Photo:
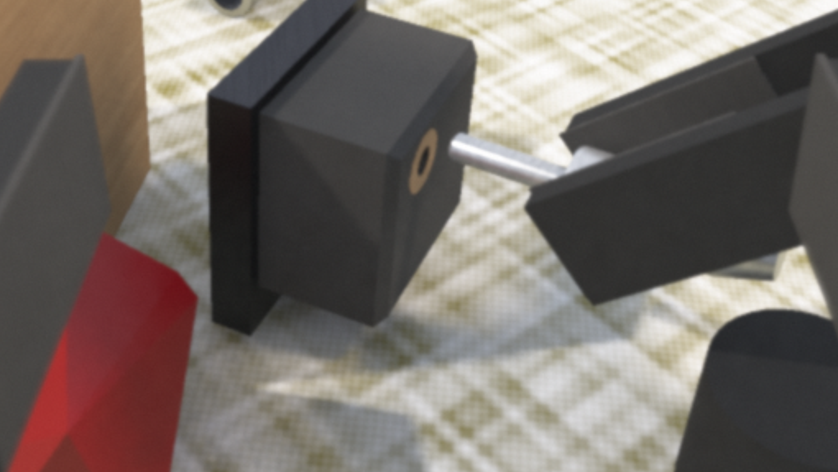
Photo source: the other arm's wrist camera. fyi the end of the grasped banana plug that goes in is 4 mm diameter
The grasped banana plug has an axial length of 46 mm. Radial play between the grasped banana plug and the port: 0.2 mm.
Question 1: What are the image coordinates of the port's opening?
[423, 161]
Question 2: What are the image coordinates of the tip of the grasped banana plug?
[453, 145]
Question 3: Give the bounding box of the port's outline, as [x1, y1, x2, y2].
[417, 145, 429, 176]
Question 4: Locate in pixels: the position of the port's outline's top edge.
[428, 145]
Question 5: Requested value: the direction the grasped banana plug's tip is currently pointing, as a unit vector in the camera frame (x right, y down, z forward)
[-0.87, -0.25, 0.42]
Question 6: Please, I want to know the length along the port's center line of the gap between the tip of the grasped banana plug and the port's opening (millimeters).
4 mm
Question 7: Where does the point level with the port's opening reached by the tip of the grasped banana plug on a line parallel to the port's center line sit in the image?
[427, 137]
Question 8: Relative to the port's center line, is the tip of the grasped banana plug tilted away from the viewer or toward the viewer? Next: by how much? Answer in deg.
Away, 9°
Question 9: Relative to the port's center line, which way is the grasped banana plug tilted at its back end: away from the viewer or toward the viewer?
Toward
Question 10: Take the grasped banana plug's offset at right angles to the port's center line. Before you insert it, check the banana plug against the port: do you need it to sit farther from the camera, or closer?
Farther
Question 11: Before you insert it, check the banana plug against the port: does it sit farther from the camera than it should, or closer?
Closer
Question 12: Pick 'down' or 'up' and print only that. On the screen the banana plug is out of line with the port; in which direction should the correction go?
down
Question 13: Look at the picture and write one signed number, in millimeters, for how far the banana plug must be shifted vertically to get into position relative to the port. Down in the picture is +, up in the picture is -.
+3 mm
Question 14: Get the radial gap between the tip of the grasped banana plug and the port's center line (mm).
4 mm
